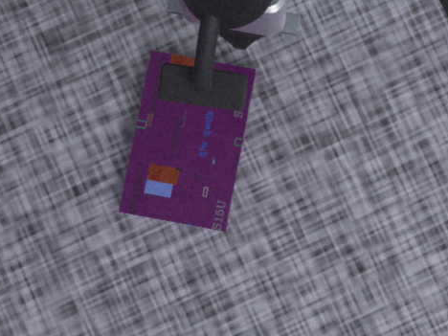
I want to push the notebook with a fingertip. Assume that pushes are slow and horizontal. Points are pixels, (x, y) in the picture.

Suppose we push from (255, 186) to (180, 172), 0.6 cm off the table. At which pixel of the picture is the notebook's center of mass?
(188, 141)

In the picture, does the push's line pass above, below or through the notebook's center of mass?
Below it

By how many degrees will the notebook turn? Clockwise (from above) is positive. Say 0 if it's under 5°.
26
